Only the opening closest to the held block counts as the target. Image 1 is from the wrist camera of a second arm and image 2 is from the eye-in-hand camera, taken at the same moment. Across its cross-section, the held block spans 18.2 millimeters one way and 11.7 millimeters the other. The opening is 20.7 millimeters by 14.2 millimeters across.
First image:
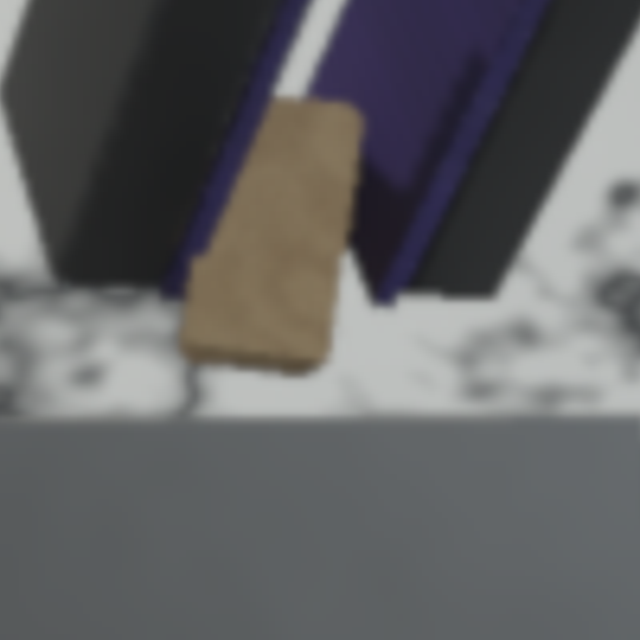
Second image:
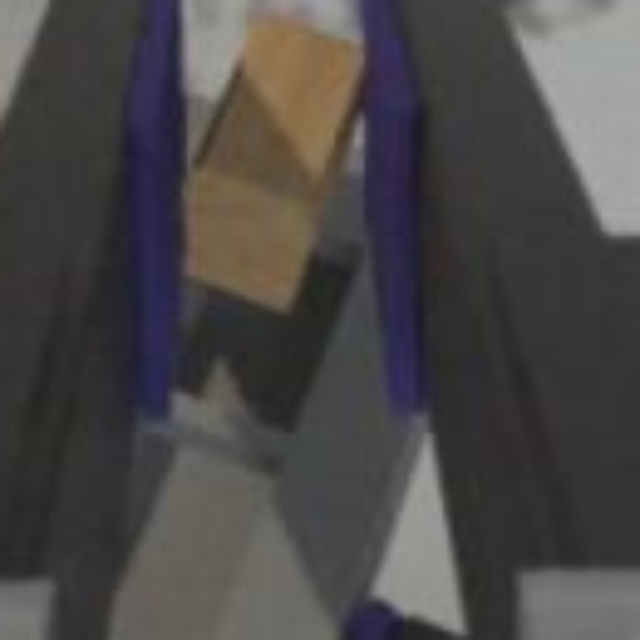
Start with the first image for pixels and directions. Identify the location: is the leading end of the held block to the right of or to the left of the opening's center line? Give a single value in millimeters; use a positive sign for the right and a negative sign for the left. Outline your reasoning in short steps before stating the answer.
Leading end at (248, 368), opening at (283, 454)
Gap along the axis ≈ 7.3 mm
Pushed straight in, it lands at (249, 458)
Its miss has a component of 34.2 px to the left
Scale that way ≈ 12.47 px/mm
Offset = 34.2 / 12.47 = 2.7 mm
=> -2.7
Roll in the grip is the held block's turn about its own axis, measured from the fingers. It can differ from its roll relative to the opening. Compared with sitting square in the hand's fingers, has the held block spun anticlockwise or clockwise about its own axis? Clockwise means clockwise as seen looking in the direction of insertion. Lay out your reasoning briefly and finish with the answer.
Across its leading end, its midline runs from (190, 359) to (307, 376)
Square in the fingers, that would run from (194, 359) to (301, 376)
So it's rolled about 21° clockwise
=> clockwise
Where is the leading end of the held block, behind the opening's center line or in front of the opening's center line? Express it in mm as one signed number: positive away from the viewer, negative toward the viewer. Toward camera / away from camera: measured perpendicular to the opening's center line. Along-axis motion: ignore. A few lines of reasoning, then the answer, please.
The first image: leading end at (248, 368), opening at (283, 454)
The second image: leading end at (261, 211), opening at (262, 313)
Let g be the gap along the axis, d the offset away from the first image's camera, and s the offset to the right in the first image
s ≈ -2.7 mm
In the first image it looks 7.1 mm out along the axis: 1.0 g - 0.04 d = 7.1
In the second image it looks 9.6 mm out along the axis: 0.45 g + 0.81 d - 0.38 s = 9.6
Solving: g = 7.4 mm, d = 6.5 mm
=> +6.5
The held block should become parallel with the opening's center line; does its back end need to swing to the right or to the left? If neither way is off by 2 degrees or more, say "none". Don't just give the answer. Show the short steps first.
Leading end at (248, 368)
20 mm back along its center line: (281, 128)
If it were straight, that would be at (246, 127)
The difference has a component of 35.4 px to the right
At about 12.07 px/mm, that's 35.4 / 12.07 = 2.9 mm
Its back end leans asin(2.9 / 20) = 8° that way, so its leading end points to the left
=> left
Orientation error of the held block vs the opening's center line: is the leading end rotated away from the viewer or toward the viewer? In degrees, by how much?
away, 2 degrees
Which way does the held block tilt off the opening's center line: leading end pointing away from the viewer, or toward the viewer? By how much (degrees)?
away, 2 degrees
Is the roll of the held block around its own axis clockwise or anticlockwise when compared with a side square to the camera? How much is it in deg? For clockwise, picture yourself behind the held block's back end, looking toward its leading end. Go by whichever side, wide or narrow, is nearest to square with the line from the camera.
anticlockwise, 3 degrees
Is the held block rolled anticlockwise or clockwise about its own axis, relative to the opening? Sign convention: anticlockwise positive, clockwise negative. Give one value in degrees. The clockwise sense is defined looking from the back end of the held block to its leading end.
+1
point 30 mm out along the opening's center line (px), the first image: (279, 80)
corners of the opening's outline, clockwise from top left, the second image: (234, 202), (366, 246), (293, 434), (153, 383)
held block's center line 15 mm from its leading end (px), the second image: (279, 141)
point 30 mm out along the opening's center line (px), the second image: (256, 150)
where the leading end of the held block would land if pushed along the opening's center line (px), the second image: (263, 248)
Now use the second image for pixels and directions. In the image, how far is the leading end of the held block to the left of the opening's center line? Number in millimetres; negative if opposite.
-0.3
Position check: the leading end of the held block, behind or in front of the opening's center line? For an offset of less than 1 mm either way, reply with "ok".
behind
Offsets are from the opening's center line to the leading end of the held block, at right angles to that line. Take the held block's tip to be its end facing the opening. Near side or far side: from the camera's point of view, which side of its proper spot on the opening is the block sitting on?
Far side
